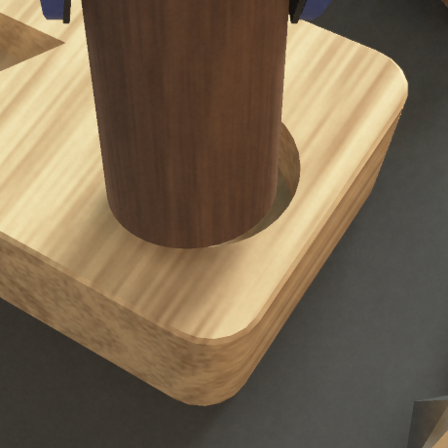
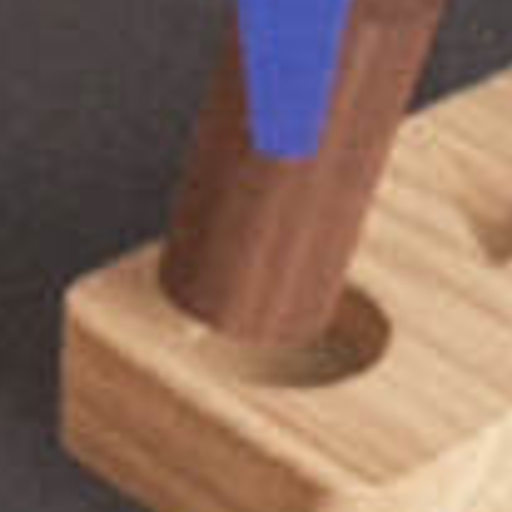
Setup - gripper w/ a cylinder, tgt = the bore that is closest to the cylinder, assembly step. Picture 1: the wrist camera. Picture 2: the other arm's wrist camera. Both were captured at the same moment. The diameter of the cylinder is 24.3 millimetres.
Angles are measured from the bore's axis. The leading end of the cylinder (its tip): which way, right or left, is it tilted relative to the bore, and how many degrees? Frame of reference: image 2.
Left, 10°

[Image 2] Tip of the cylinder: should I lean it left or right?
Right.

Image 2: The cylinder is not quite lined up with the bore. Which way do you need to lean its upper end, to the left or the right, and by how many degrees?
To the left, 10°

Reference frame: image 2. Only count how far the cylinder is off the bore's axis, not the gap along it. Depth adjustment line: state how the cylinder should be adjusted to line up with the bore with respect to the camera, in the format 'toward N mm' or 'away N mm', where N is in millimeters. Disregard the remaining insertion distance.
toward 3 mm

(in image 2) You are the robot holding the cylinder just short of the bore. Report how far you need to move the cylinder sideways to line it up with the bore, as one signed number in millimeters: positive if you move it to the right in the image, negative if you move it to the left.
+5 mm

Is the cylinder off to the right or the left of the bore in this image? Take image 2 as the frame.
The left
